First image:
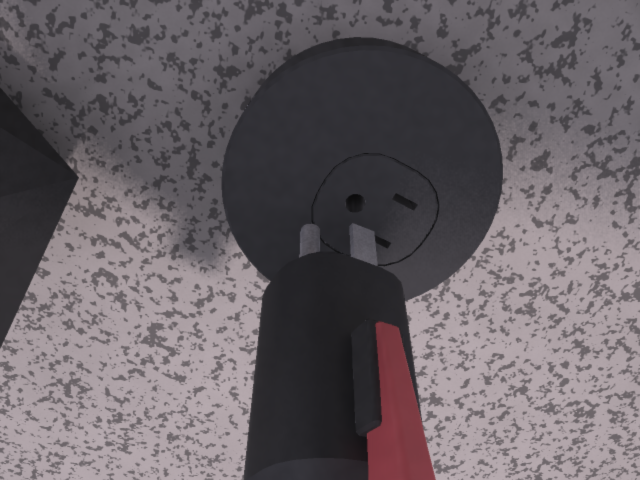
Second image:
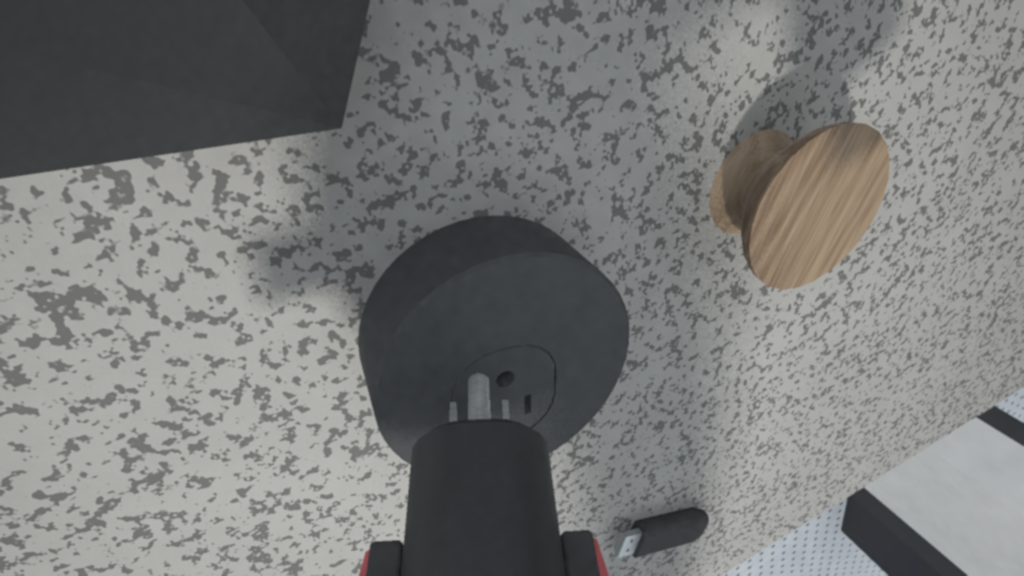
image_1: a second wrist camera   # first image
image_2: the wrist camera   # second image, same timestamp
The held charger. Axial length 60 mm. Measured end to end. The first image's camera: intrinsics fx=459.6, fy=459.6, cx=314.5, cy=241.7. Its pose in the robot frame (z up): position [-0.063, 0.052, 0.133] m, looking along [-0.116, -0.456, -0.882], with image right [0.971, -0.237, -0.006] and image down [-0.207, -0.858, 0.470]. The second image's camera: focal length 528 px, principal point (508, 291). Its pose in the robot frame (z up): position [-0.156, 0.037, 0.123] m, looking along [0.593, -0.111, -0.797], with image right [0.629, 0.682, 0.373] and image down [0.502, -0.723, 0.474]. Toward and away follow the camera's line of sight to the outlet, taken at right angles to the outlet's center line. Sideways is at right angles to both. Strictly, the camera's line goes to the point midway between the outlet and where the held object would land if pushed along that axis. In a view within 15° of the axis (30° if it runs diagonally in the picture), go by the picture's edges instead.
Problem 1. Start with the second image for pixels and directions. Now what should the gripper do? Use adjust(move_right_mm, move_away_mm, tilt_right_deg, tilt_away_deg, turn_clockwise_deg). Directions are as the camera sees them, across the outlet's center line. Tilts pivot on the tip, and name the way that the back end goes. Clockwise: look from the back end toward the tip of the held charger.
adjust(5.7, 10.7, 20, -3, 0)
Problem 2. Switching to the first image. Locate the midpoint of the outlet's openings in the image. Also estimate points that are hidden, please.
(374, 213)
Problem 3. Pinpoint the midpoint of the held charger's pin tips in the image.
(331, 236)
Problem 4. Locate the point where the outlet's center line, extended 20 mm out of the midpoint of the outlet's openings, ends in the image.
(384, 250)
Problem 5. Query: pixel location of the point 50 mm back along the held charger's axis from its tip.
(334, 441)
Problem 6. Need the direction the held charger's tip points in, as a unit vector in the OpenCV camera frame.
[0.01, -0.75, 0.66]
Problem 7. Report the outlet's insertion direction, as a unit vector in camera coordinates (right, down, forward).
[0.01, -0.47, 0.88]
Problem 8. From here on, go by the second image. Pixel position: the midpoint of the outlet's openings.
(505, 396)
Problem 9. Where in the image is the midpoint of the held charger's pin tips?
(478, 394)
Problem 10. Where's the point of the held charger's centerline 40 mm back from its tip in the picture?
(483, 566)
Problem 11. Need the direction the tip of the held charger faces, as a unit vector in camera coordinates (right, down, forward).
[-0.06, -0.64, 0.76]
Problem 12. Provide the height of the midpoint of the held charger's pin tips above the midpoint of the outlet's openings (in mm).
5.3 mm
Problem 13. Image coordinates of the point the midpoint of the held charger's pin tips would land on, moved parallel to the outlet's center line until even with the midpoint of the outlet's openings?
(472, 381)
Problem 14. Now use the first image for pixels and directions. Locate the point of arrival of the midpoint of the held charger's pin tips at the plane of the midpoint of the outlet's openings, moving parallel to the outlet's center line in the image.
(330, 227)
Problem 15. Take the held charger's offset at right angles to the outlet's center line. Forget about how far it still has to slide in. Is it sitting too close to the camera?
No
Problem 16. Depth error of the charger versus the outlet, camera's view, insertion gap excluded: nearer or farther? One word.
farther
